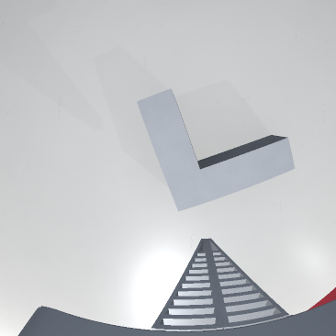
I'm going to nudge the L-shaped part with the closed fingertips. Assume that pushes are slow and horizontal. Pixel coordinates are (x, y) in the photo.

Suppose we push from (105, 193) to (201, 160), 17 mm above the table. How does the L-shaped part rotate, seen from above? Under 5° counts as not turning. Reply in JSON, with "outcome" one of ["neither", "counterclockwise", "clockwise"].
{"outcome": "neither"}
